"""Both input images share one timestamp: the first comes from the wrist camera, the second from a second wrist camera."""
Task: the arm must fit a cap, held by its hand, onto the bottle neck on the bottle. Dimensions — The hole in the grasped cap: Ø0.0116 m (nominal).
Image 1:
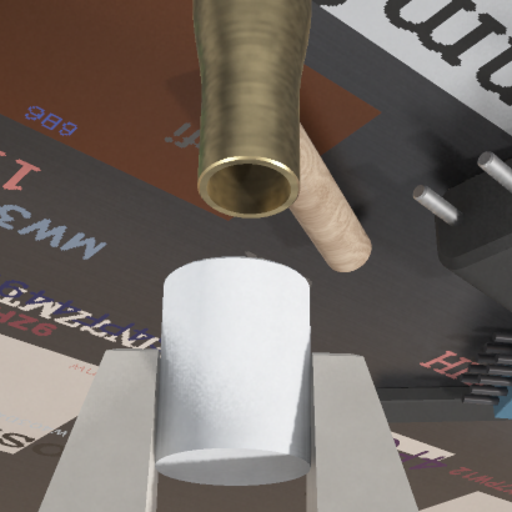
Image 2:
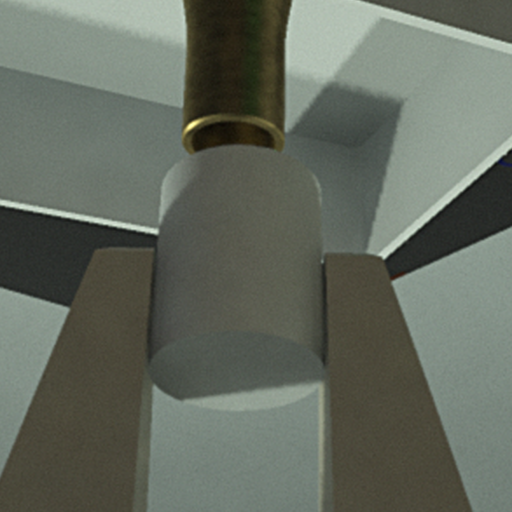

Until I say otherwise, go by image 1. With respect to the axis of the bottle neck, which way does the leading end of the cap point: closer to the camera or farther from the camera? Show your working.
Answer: If it were straight, the cap would be seen about 59° from end-on
It's seen about 66° from end-on
Its back end leans 66 - 59 = 7° farther from the camera, so its leading end points closer to the camera
So: closer

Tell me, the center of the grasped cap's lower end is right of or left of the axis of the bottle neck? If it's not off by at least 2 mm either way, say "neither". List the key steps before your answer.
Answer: Leading end at (237, 286), bottle neck at (249, 189)
Gap along the axis ≈ 8.5 mm
Pushed straight on, it lands at (238, 218)
Its miss has a component of 9.5 px left
Scale that way ≈ 9.56 px/mm
Offset = 9.5 / 9.56 = 1.0 mm
So: neither

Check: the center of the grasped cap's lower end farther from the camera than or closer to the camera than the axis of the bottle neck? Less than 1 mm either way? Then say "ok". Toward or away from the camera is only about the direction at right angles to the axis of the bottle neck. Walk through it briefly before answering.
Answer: Image 1: leading end at (237, 286), bottle neck at (249, 189)
Image 2: leading end at (241, 192), bottle neck at (233, 143)
Let g be the gap along the axis, d the offset away from image 1's camera, and s the offset to the right in image 1
s ≈ -1.0 mm
In image 1 it looks 9.9 mm out along the axis: 0.81 g + 0.59 d = 9.9
In image 2 it looks 4.5 mm out along the axis: 0.85 g - 0.53 d + 0.01 s = 4.5
Solving: g = 8.5 mm, d = 5.1 mm
So: farther
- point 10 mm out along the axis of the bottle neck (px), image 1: (247, 272)
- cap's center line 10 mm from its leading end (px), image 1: (235, 378)
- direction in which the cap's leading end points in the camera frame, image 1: [-0.01, -0.93, 0.36]
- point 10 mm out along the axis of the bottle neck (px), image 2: (230, 230)
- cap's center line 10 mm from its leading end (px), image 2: (239, 282)
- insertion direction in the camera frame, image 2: [-0.01, -0.89, 0.46]
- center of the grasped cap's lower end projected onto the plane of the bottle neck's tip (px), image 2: (243, 116)

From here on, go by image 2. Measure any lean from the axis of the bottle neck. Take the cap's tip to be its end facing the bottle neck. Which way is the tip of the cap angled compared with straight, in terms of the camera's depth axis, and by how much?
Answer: Away from the camera, 7°

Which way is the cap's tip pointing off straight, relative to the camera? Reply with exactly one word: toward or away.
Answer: away
